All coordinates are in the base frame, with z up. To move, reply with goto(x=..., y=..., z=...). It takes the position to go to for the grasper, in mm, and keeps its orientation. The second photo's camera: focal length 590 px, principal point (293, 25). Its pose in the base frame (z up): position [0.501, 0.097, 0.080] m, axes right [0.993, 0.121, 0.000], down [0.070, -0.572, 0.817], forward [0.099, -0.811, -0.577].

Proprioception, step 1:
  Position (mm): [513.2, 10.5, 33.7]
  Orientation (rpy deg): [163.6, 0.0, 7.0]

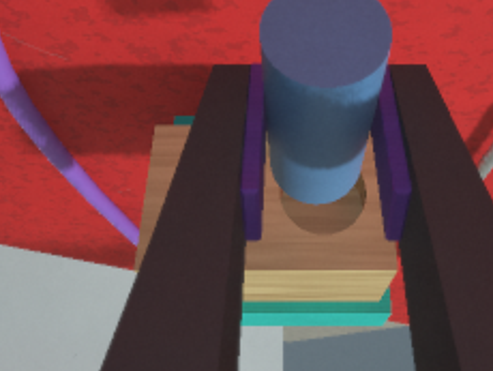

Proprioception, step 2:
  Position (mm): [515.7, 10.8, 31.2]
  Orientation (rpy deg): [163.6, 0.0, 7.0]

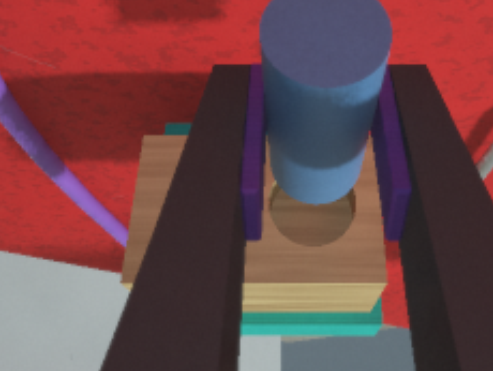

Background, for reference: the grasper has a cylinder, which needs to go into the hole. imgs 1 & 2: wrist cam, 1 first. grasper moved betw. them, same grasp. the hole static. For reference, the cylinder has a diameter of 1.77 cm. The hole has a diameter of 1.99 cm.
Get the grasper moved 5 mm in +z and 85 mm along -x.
goto(x=430.7, y=10.8, z=36.2)

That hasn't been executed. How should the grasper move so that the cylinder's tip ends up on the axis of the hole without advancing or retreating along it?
goto(x=515.7, y=10.8, z=31.2)
